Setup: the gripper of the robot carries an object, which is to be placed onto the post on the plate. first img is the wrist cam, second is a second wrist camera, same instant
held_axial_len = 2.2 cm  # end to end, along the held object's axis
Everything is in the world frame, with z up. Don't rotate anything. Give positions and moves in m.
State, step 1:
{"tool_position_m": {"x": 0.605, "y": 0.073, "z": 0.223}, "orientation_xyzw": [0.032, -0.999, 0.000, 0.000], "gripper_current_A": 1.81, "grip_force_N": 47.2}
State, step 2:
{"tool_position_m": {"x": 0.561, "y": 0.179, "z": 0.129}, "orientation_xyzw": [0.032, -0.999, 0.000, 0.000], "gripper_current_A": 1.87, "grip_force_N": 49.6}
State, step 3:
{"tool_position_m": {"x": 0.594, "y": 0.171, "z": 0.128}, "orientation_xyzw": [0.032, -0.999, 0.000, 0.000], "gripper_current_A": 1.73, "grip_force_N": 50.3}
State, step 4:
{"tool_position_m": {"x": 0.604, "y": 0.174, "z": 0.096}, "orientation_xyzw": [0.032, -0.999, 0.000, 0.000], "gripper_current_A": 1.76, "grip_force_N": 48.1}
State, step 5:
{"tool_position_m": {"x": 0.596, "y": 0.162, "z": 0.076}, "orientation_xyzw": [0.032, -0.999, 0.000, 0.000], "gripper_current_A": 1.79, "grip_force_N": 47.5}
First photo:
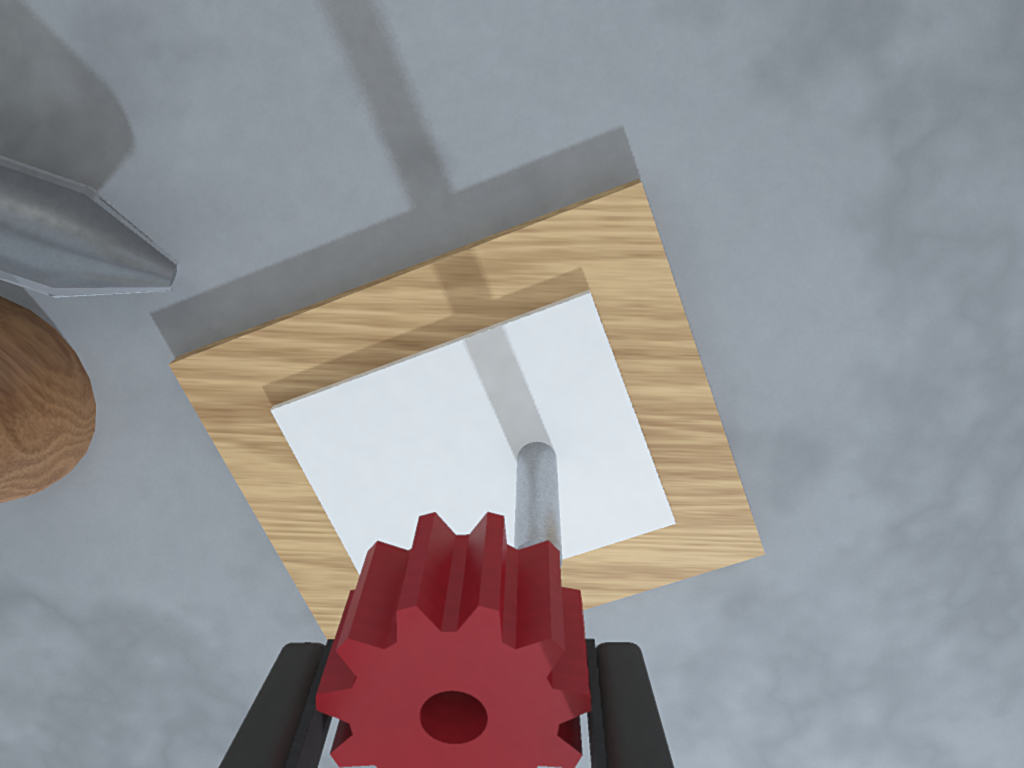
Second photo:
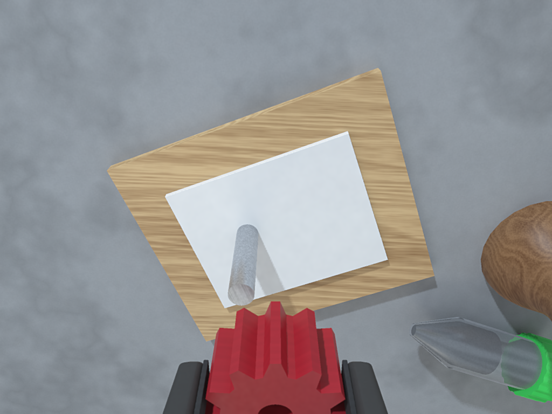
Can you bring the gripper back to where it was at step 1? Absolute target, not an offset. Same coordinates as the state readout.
{"x": 0.605, "y": 0.073, "z": 0.223}

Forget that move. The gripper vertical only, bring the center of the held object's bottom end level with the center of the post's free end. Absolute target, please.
{"x": 0.596, "y": 0.162, "z": 0.056}
